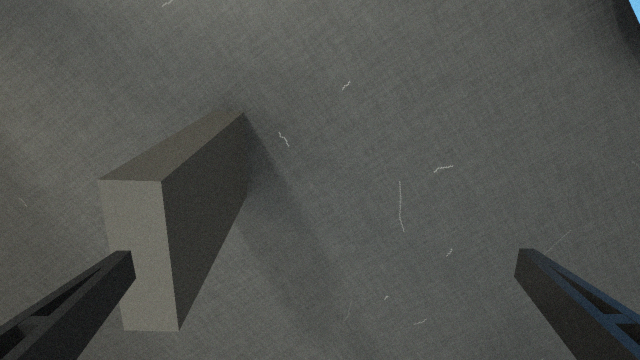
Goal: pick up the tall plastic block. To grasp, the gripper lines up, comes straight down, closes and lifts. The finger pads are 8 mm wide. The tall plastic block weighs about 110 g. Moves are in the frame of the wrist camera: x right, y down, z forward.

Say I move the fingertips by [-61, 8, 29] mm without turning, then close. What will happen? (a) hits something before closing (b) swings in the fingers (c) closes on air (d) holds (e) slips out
d

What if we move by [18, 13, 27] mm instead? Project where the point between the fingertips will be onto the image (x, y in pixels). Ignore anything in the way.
[380, 287]

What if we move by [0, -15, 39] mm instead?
[322, 196]

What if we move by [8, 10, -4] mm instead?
[360, 310]

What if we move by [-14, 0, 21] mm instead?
[276, 248]

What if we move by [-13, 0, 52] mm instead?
[288, 233]

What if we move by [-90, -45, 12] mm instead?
[0, 92]
